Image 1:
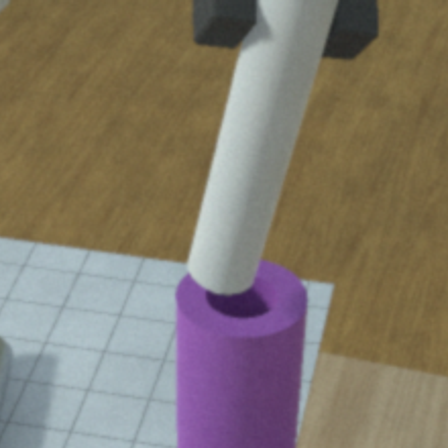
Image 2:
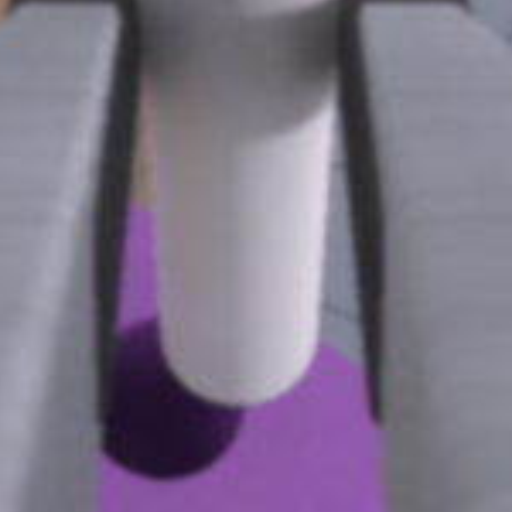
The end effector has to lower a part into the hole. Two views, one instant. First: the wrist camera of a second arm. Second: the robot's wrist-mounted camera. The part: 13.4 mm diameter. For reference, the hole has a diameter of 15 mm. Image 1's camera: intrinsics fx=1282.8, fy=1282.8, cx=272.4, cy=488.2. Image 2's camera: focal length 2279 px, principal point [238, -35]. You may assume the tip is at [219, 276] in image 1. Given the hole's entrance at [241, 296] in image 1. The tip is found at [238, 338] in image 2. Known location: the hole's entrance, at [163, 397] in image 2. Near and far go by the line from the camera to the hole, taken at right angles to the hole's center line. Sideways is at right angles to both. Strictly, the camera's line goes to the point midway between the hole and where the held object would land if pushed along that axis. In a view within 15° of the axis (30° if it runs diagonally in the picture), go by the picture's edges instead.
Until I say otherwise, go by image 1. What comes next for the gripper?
Swing the part's top 11° to the left and 5° away from the viewer, pivoting on its tip. Move the part 4.6 mm to the right and 4.6 mm away from the viewer. Then slide it straight in.
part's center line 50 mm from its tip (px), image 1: [280, 54]
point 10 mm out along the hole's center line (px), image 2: [179, 368]
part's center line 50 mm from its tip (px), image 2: [238, 55]
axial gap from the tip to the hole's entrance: 7.9 mm
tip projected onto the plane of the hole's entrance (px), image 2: [224, 362]
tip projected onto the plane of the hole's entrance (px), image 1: [218, 308]
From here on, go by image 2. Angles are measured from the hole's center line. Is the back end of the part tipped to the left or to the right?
left
